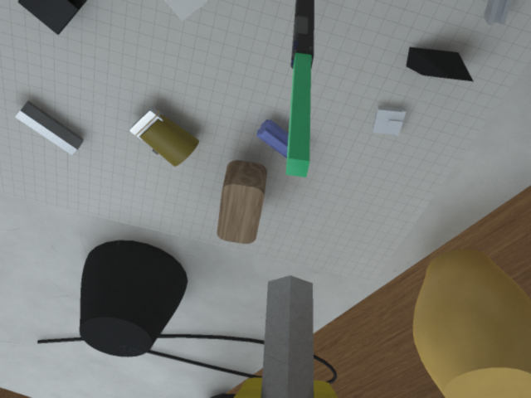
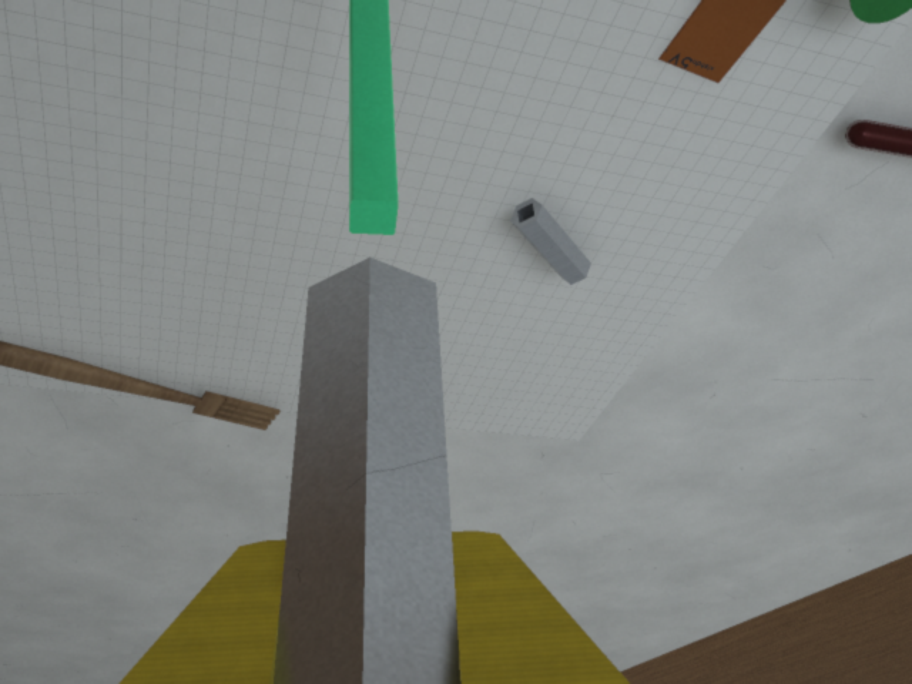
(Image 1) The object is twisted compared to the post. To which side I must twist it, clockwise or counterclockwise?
Clockwise
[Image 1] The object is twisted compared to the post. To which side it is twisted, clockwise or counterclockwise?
Counterclockwise
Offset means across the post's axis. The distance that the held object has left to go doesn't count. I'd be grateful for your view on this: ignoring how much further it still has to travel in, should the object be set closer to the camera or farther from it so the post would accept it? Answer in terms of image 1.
closer
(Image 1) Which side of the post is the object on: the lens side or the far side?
the far side
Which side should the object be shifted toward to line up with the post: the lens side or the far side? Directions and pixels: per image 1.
the lens side
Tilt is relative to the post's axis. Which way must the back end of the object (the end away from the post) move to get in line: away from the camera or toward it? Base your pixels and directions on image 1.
Toward it
